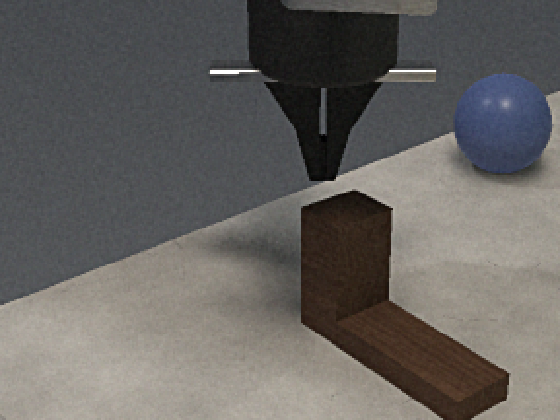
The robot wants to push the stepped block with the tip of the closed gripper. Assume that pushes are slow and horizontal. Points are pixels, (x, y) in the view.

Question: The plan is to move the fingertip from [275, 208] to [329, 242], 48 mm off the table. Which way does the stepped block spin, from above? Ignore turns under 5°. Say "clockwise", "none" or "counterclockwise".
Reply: none
